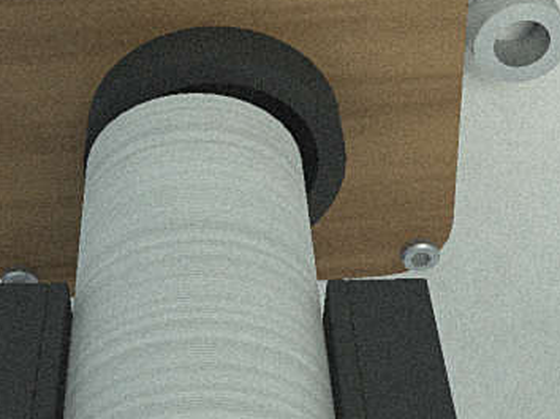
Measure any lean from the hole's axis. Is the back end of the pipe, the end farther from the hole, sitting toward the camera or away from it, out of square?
Away from it
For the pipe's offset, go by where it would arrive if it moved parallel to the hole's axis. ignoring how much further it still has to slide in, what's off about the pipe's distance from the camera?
it's too close
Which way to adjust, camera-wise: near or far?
Far.
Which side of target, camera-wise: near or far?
Near.
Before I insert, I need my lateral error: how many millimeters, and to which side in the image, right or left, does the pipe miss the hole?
3.0 mm, left
